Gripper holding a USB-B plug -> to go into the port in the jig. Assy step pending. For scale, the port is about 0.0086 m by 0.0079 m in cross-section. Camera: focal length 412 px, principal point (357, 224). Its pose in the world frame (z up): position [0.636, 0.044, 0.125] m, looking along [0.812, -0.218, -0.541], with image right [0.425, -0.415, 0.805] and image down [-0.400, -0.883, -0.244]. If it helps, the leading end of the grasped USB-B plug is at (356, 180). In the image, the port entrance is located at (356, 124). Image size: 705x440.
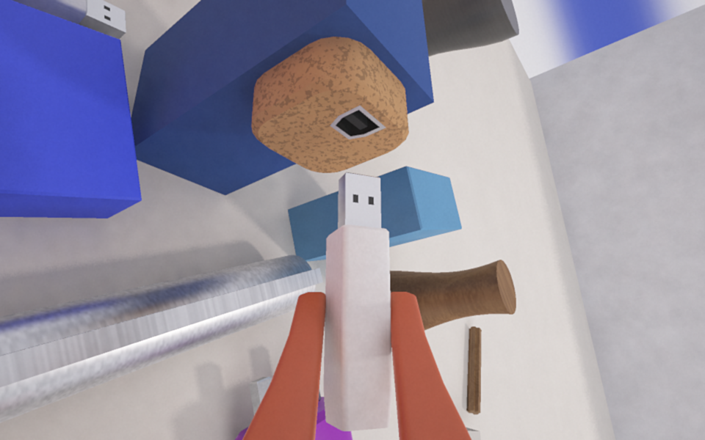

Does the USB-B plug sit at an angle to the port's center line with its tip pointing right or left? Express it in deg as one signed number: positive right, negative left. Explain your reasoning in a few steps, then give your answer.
Tip at (356, 180)
30 mm back along its center line: (356, 319)
If it were straight, that would be at (361, 317)
The difference has a component of 4.9 px left
At about 5.08 px/mm, that's 4.9 / 5.08 = 1.0 mm
Its tail end leans asin(1.0 / 30) = 2° that way, so its tip points right
Answer: 2

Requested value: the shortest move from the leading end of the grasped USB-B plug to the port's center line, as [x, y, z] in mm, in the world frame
[1.0, -0.8, -0.5]

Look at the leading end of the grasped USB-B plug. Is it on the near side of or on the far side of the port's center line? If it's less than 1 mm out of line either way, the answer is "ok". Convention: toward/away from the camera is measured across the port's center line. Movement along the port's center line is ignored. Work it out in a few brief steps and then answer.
Tip at (356, 180), port at (356, 124)
Gap along the axis ≈ 15.5 mm
Pushed straight in, it lands at (354, 121)
Its miss has a component of 3.4 px to the near side
Scale that way ≈ 2.54 px/mm
Offset = 3.4 / 2.54 = 1.3 mm
Answer: near side

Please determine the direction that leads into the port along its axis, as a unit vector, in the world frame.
[0.66, 0.75, 0.00]

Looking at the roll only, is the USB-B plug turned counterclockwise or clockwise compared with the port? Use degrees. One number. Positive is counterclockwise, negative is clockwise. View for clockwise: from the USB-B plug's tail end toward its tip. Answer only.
31

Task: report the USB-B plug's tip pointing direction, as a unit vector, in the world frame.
[0.61, 0.79, 0.09]

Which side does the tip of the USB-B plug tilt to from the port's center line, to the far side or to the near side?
near side

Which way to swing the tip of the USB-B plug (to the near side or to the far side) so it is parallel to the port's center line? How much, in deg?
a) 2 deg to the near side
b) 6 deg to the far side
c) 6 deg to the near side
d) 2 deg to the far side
b
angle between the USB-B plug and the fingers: 39 deg
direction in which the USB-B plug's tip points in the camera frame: [0.00, -0.96, 0.27]
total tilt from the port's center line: 6 deg
